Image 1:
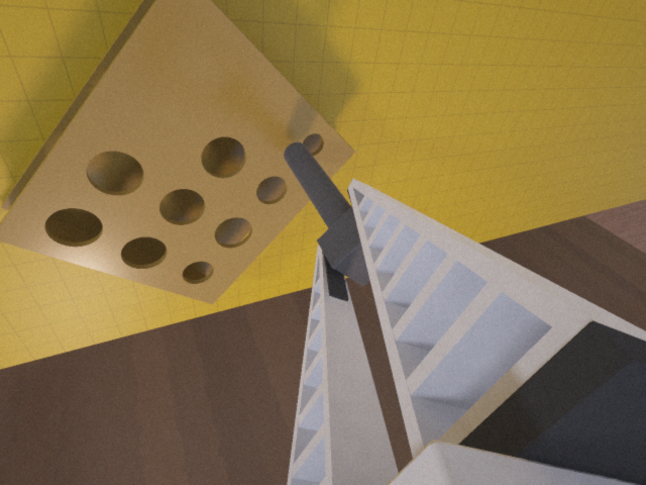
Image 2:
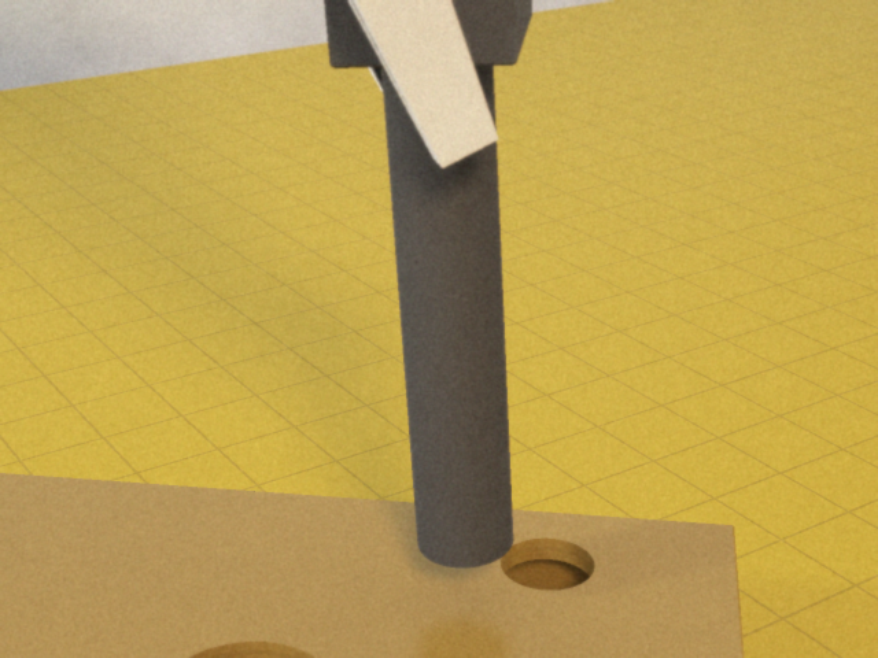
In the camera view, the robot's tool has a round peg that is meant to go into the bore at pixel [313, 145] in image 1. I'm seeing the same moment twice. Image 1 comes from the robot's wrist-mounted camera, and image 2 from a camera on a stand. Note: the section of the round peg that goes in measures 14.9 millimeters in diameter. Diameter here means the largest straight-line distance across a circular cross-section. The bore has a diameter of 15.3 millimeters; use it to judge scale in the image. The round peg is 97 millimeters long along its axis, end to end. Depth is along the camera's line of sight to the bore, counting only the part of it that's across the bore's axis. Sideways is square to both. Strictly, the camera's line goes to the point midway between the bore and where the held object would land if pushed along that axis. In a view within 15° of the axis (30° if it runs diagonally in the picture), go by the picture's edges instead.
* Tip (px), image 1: [295, 153]
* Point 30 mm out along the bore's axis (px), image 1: [334, 167]
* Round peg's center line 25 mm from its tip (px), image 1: [309, 174]
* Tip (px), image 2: [465, 540]
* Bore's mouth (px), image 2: [547, 563]
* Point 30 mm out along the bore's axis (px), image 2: [552, 398]
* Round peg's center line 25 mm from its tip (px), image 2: [457, 398]
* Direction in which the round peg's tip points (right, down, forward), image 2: [0.06, 0.90, 0.44]
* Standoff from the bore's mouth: 9.9 mm
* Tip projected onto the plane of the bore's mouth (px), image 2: [465, 593]
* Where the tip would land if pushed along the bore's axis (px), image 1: [289, 146]

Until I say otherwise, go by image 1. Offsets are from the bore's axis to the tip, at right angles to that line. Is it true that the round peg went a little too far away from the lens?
No

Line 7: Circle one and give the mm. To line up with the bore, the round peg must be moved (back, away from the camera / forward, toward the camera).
Back, away from the camera, 11.1 mm

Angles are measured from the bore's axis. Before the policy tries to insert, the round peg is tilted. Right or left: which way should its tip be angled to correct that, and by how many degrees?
Left, 3 degrees

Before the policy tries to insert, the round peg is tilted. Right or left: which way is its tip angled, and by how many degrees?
Right, 3 degrees

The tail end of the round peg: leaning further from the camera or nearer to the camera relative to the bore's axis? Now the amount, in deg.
3° nearer

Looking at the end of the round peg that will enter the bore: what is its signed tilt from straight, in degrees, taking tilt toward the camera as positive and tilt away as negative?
-3°

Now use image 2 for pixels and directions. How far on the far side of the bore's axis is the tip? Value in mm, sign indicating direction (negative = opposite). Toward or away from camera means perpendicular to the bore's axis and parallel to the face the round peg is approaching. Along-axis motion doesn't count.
-9.3

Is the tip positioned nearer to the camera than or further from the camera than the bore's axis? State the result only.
Nearer

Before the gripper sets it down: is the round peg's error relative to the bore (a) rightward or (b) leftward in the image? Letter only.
b
